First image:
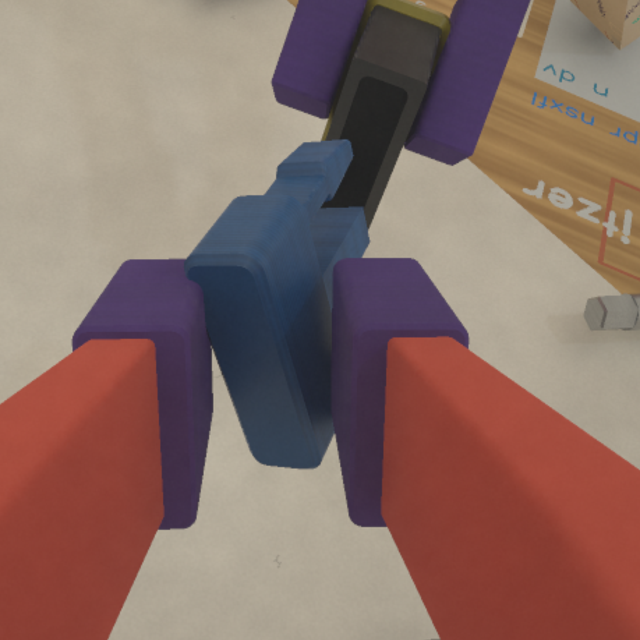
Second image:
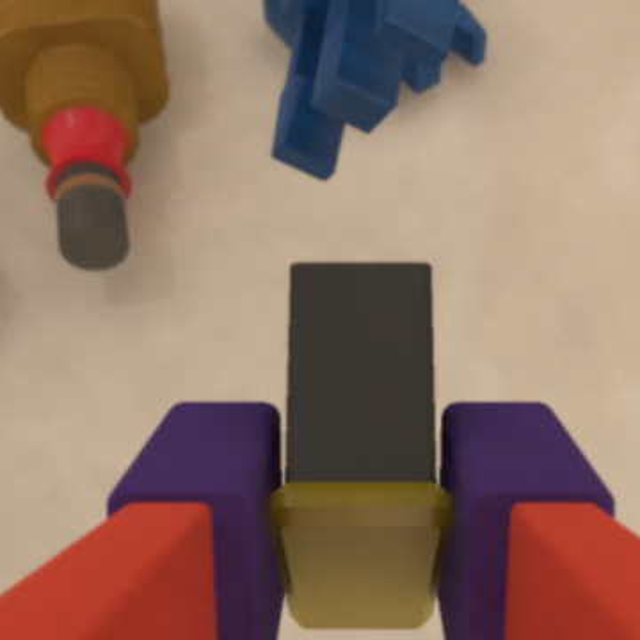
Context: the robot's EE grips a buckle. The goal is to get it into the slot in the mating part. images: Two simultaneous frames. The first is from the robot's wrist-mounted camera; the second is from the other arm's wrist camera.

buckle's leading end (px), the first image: (344,223)
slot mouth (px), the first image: (357,159)
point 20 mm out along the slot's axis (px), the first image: (336,223)
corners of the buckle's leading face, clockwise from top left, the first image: (300,142), (349,139), (383,297), (339,296)
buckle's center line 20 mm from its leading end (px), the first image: (298,300)
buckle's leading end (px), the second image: (352,109)
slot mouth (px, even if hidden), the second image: (361,353)
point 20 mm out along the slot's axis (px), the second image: (361,193)
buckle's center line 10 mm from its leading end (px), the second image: (365,37)
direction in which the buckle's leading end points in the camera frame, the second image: [-0.14, 0.93, -0.33]
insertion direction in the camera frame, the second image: [0.00, 0.94, -0.33]
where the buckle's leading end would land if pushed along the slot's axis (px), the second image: (352,327)
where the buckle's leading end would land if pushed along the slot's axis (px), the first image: (372,134)
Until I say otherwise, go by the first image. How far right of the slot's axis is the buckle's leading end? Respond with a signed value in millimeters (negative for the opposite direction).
+1.1
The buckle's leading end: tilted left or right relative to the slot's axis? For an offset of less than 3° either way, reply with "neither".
right
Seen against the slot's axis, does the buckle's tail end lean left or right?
left
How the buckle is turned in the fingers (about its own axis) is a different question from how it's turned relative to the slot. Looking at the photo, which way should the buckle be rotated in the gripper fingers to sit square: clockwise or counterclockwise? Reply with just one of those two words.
clockwise
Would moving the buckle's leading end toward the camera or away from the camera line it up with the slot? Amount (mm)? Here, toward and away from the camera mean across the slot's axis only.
5.6 mm away
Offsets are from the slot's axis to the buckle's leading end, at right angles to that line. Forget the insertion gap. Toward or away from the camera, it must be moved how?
Away from the camera
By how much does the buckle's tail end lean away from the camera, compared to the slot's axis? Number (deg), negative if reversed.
0
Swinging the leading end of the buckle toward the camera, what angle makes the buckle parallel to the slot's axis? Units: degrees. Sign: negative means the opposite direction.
0
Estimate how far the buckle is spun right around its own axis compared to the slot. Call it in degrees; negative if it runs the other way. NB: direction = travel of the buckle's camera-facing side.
-30
